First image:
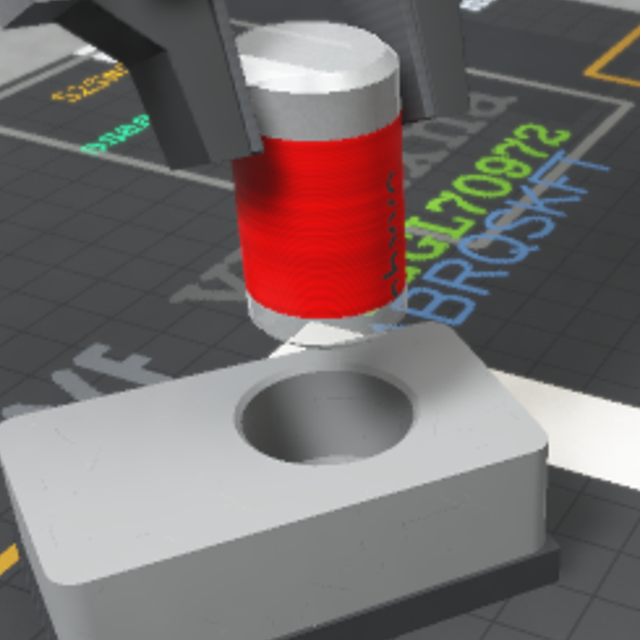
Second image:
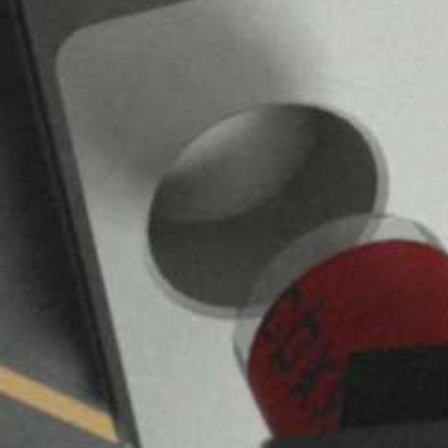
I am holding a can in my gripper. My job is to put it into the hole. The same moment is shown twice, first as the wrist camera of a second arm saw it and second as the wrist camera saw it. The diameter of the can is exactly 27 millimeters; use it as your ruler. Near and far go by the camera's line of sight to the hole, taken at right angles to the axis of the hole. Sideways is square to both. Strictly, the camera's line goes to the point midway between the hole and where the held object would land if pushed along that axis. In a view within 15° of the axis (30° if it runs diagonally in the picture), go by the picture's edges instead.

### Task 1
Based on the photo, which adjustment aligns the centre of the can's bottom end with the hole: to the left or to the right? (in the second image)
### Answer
Left
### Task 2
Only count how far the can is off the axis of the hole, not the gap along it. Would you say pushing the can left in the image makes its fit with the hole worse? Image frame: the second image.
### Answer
No
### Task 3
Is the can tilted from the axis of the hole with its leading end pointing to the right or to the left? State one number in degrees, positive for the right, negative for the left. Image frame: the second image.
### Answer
0
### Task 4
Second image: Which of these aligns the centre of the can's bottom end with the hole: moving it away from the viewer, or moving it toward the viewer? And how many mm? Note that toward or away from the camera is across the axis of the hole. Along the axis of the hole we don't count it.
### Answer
0.8 mm away
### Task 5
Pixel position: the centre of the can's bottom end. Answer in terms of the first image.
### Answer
(329, 314)
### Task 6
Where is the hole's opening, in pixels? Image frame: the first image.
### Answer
(327, 411)
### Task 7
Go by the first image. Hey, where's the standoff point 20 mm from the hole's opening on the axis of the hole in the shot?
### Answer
(320, 316)
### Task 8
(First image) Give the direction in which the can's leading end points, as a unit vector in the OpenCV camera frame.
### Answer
[-0.07, 0.79, 0.61]
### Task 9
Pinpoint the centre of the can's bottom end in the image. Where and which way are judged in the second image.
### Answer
(339, 301)
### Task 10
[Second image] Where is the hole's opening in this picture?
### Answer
(269, 214)
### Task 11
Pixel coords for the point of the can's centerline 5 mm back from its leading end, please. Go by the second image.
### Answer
(356, 328)
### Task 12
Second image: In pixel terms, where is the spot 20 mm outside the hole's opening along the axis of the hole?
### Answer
(326, 309)
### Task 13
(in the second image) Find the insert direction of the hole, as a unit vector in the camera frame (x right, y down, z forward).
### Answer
[-0.41, -0.45, 0.79]
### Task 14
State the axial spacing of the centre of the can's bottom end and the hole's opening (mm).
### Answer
20.8
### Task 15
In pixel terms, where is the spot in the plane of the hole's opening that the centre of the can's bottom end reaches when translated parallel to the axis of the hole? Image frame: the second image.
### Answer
(278, 202)
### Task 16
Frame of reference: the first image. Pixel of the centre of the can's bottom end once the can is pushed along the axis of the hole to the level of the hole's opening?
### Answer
(337, 413)
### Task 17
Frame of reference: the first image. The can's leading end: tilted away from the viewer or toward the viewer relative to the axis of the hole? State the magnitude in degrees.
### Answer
0°
